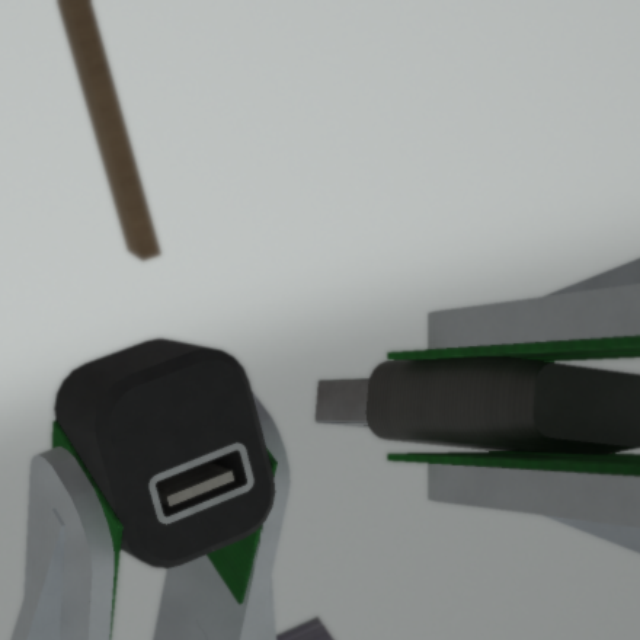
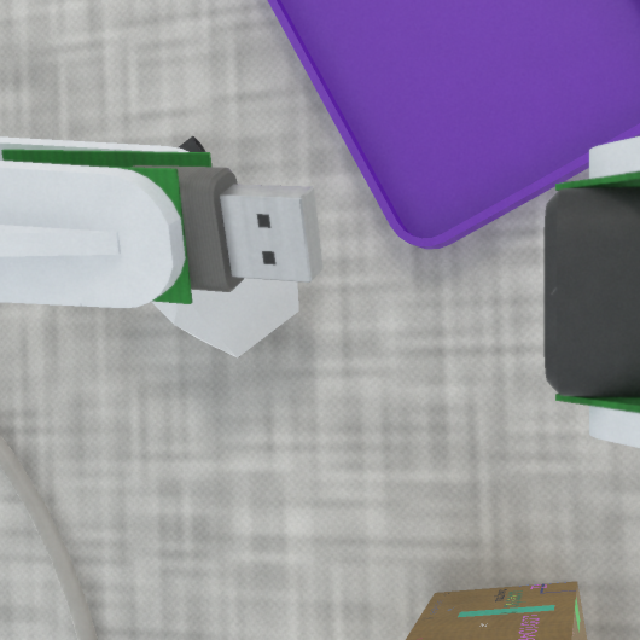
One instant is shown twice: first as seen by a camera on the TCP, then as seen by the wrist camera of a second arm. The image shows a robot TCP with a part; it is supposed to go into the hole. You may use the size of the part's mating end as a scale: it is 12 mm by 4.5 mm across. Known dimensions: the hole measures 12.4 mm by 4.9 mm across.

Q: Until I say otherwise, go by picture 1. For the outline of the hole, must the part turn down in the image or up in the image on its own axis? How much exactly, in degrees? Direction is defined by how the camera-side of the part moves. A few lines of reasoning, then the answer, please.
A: Across its leading end, its midline runs from (361, 427) to (365, 385)
Matched to the hole, that would run from (369, 426) to (357, 386)
So it's rolled about 25° up in the image
Final answer: 25° down

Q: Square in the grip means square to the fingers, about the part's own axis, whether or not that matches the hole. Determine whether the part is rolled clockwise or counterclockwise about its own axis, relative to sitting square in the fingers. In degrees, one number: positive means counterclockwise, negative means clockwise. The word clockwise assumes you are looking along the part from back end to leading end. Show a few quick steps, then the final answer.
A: Across its leading end, its midline runs from (361, 427) to (365, 385)
Square in the fingers, that would run from (363, 427) to (363, 385)
So it's rolled about 6° clockwise
Final answer: -6

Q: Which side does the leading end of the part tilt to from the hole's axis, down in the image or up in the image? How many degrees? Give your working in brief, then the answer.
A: Leading end at (363, 406)
30 mm back along its center line: (573, 405)
If it were straight, that would be at (563, 454)
The difference has a component of 48.9 px up in the image
At about 11.89 px/mm, that's 48.9 / 11.89 = 4.1 mm
Its back end leans asin(4.1 / 30) = 8° that way, so its leading end points down in the image
Final answer: 8° down

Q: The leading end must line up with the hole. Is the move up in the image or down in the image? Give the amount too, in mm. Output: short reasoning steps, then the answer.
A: Leading end at (363, 406), hole at (201, 483)
Gap along the axis ≈ 31.1 mm
Pushed straight in, it lands at (225, 373)
Its miss has a component of 111.4 px up in the image
Scale that way ≈ 7.85 px/mm
Offset = 111.4 / 7.85 = 14.2 mm
Final answer: 14.2 mm down
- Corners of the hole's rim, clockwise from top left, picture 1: (154, 482), (239, 448), (248, 483), (164, 518)
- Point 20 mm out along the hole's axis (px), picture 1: (281, 516)
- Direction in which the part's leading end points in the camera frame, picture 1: [-0.36, -0.01, 0.93]
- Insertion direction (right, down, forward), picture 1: [-0.33, -0.14, 0.93]
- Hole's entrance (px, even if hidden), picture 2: (550, 287)
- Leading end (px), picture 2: (312, 235)
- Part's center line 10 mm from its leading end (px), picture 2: (244, 231)
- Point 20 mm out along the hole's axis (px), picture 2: (373, 288)
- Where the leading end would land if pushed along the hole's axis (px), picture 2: (558, 230)

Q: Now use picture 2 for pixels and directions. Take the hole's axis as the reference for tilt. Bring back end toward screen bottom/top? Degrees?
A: Toward screen bottom, 4°
